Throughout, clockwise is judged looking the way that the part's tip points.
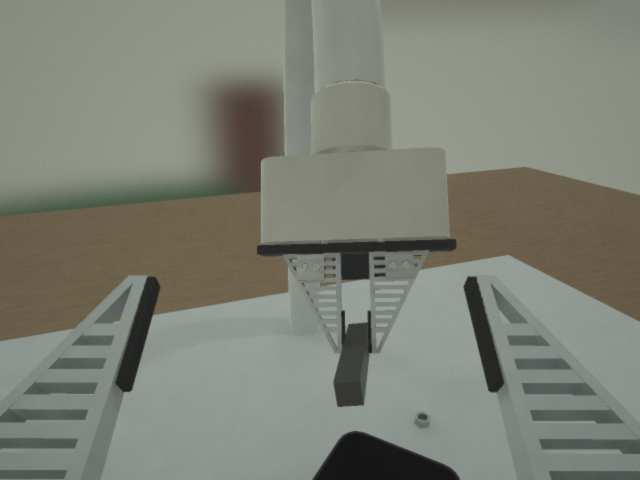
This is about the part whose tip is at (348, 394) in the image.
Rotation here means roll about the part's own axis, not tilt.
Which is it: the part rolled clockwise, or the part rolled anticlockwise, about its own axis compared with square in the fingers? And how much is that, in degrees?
Clockwise, 6 degrees
